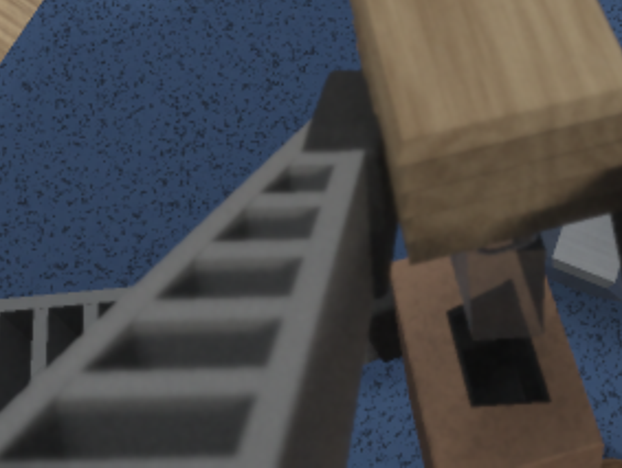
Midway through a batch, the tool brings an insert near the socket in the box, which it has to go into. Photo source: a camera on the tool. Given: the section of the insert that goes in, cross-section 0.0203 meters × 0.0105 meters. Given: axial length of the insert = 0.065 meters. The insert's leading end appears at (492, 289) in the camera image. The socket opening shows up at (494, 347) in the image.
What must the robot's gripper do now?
It's lined up and straight, so guide it straight in.
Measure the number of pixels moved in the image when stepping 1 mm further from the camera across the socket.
5.6
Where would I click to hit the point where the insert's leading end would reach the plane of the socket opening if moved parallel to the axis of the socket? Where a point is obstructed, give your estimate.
(494, 346)
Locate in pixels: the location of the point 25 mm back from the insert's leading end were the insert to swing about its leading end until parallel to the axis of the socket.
(489, 198)
